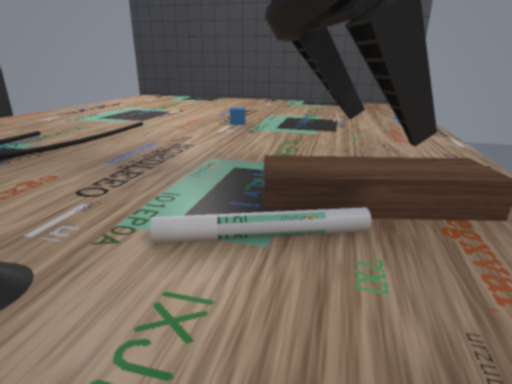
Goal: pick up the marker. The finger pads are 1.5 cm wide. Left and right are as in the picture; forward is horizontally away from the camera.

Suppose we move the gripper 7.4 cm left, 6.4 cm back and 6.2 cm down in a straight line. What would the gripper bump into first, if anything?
The wooden block
